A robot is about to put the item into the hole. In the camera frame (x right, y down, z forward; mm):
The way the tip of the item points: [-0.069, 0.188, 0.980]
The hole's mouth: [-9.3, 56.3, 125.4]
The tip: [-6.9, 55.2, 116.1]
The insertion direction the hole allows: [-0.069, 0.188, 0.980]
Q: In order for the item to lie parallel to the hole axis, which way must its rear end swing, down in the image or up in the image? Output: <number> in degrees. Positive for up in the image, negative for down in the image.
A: 0
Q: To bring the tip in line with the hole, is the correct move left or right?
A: Left
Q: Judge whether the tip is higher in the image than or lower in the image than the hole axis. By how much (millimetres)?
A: Lower, 0.6 mm
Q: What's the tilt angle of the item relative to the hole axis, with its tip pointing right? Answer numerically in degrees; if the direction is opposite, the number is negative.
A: 0
